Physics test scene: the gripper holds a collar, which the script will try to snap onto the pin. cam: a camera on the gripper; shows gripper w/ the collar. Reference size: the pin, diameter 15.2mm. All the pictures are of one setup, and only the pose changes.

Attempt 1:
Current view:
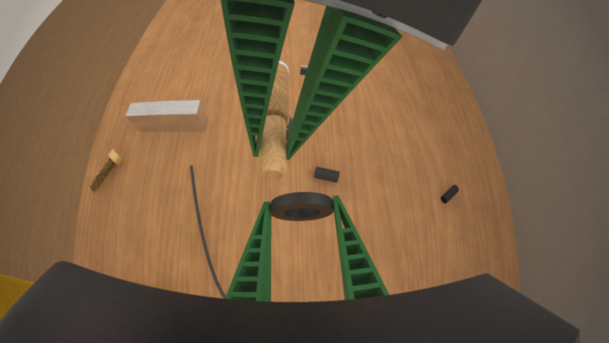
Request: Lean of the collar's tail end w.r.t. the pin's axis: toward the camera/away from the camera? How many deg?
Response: Away, 4°

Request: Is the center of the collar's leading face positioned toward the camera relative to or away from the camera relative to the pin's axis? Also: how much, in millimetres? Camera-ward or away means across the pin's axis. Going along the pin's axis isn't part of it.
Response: Toward, 1.8 mm

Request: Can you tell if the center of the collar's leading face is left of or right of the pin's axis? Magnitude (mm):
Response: Right, 14.7 mm
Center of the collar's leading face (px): (301, 202)
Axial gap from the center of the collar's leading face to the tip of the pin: 16.5 mm

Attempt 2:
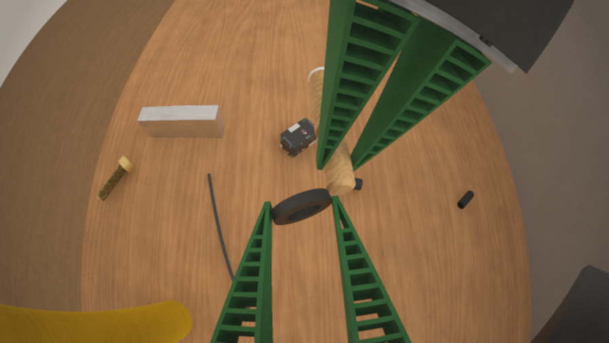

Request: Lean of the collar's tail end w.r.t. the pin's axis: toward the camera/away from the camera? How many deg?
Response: Away, 8°

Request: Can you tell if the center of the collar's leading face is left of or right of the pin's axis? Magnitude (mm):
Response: Left, 21.1 mm
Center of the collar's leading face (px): (299, 202)
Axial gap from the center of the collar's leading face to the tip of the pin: 5.0 mm

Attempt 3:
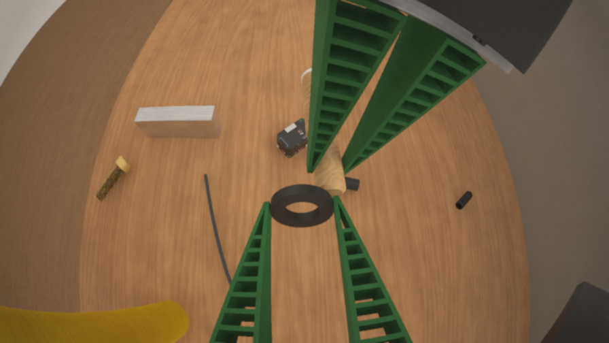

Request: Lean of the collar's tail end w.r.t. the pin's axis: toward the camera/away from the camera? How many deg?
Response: Toward, 11°

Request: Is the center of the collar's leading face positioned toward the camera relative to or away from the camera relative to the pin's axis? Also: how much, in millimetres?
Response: Away, 0.5 mm

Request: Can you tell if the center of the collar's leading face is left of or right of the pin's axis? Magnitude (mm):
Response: Left, 15.0 mm
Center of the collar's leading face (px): (301, 203)
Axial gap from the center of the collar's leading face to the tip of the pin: 3.1 mm

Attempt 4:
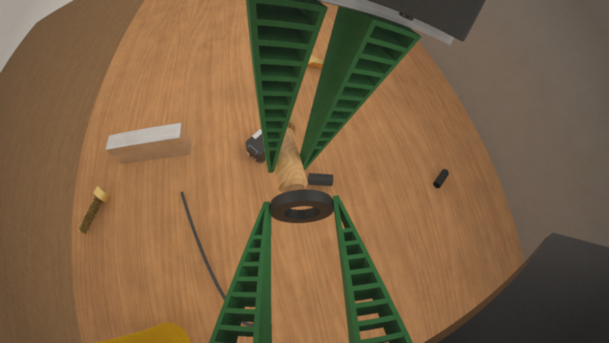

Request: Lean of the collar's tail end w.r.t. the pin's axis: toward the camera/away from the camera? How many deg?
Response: 0°

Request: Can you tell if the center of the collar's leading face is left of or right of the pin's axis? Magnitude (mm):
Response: Right, 2.1 mm
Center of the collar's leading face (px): (301, 202)
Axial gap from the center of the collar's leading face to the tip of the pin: 8.2 mm

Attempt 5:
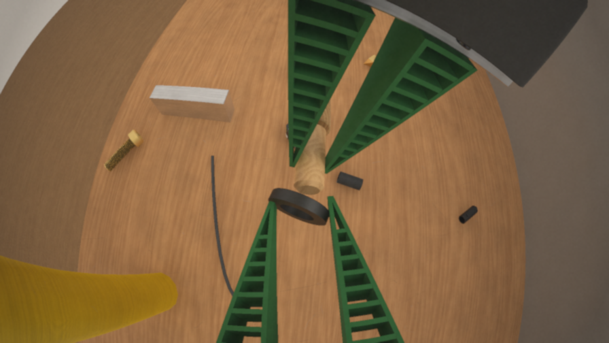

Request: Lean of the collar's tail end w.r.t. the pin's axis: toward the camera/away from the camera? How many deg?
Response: Away, 5°

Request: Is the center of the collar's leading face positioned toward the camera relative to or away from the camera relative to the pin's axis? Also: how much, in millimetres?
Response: Away, 1.8 mm

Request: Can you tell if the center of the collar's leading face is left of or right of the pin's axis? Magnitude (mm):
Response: Left, 3.2 mm
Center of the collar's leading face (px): (301, 202)
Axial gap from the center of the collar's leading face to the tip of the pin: 6.2 mm
